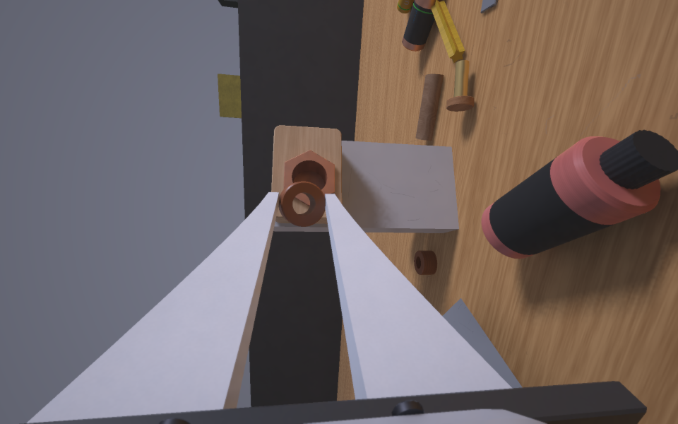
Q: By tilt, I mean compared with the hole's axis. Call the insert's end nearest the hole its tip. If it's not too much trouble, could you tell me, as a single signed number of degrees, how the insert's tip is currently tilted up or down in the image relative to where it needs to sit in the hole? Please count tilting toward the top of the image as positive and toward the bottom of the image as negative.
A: +14°

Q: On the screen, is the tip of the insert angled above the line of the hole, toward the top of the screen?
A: Yes

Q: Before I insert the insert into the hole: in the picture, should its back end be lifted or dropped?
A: Lifted

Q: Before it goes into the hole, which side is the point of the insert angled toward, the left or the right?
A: It's angled toward the left.

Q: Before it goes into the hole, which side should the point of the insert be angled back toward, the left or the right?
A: It should be angled back toward the right.

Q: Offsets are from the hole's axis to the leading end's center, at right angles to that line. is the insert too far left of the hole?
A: yes

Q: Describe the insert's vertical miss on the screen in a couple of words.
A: Too far down

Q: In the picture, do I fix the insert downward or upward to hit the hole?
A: Fix it upward in the picture.
